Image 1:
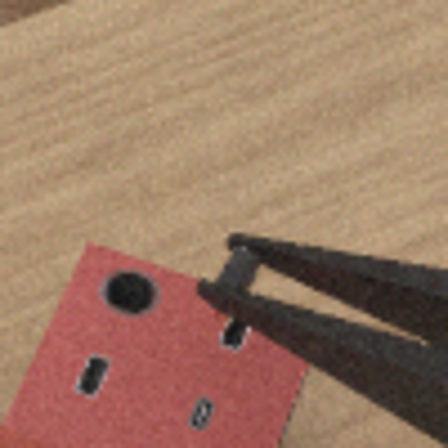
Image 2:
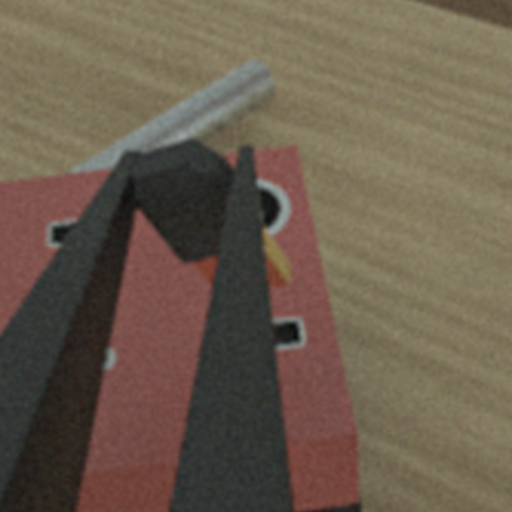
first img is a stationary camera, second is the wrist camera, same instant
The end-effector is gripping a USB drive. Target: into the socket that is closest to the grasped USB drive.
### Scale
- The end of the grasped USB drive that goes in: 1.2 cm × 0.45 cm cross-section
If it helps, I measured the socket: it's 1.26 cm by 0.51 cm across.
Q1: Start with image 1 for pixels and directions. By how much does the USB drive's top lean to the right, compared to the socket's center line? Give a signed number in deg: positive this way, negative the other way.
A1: -3

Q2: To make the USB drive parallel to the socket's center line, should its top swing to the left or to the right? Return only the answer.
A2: right

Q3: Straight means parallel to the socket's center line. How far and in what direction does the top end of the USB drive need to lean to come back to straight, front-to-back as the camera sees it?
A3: 22° away from the camera

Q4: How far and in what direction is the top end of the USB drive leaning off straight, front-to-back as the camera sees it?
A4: 22° toward the camera

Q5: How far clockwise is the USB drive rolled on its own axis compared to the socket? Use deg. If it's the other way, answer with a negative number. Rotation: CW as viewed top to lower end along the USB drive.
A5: +9
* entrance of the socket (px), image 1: (236, 329)
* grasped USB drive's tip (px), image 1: (232, 303)
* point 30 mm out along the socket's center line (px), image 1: (257, 260)
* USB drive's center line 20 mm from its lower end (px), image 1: (234, 280)
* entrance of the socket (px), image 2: (263, 336)
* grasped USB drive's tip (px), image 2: (257, 283)
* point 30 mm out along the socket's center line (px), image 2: (250, 208)
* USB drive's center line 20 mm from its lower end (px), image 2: (199, 206)
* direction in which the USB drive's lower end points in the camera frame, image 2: [0.42, 0.67, 0.61]
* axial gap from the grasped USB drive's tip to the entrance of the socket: 10.0 mm
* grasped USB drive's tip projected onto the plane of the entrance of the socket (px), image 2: (261, 322)
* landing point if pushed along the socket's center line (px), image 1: (226, 325)
